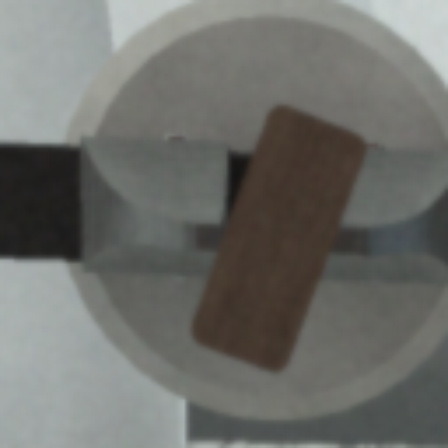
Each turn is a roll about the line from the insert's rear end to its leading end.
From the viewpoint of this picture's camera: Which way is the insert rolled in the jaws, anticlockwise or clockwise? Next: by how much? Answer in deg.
19.4° clockwise
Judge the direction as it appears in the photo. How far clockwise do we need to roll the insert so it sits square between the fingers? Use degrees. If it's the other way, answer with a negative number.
-19.4
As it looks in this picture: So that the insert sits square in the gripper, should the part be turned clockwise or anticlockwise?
anticlockwise
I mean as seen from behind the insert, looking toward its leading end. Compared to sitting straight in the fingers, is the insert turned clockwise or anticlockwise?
anticlockwise
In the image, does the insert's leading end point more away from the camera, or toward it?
toward
